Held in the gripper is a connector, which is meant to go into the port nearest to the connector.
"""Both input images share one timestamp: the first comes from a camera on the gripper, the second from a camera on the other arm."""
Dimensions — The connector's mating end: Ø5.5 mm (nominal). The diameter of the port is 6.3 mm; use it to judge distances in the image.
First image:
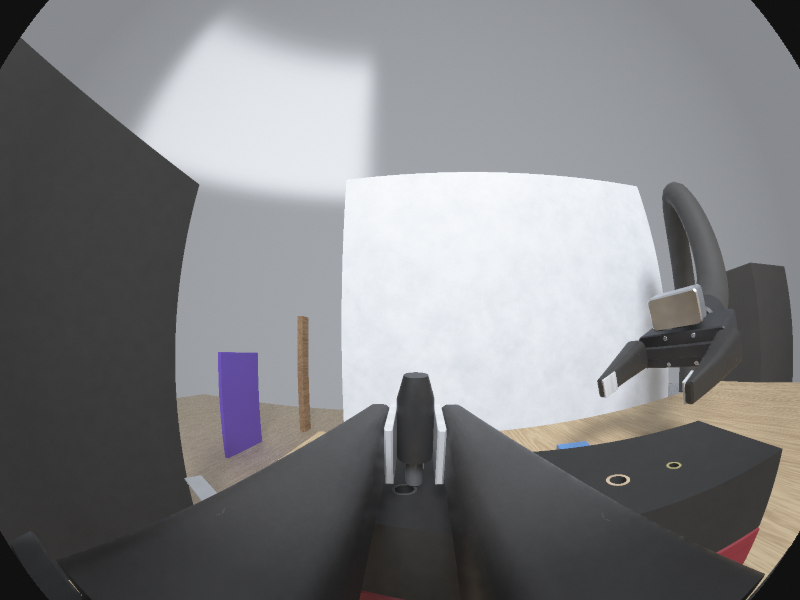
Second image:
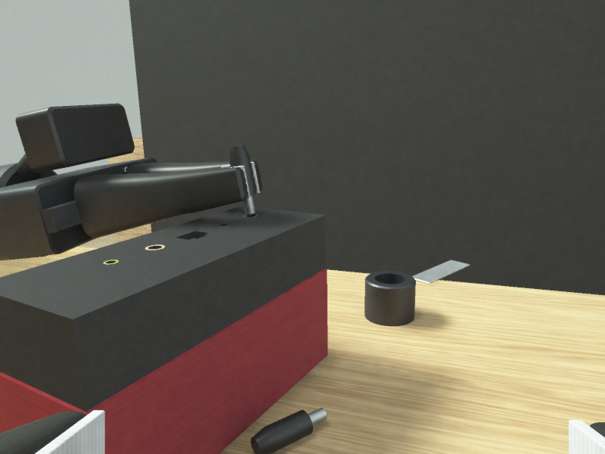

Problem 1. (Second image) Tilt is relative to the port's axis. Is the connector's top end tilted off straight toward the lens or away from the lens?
Away from the lens, 2 degrees.
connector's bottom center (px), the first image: (414, 483)
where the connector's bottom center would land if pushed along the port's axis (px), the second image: (251, 217)
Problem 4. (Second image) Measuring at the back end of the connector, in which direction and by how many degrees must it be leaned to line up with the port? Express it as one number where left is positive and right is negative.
-9°
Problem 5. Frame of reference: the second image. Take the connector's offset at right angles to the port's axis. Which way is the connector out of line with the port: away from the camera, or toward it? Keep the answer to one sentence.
It is out of line toward the camera.
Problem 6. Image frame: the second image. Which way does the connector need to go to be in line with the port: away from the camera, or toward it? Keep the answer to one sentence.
It needs to go away from the camera.
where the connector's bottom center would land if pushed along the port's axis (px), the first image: (414, 487)
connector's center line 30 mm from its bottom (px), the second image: (239, 159)
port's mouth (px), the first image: (404, 489)
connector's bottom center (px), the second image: (250, 214)
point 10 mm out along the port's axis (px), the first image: (403, 462)
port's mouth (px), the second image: (250, 215)
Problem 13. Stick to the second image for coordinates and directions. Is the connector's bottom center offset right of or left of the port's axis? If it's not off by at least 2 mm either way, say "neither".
neither
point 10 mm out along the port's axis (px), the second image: (249, 198)
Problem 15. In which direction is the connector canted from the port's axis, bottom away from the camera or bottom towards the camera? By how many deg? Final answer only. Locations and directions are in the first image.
away, 9°
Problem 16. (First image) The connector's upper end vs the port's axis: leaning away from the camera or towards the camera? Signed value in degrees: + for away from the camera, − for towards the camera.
-9
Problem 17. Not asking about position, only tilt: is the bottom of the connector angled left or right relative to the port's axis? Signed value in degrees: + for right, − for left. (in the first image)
-1
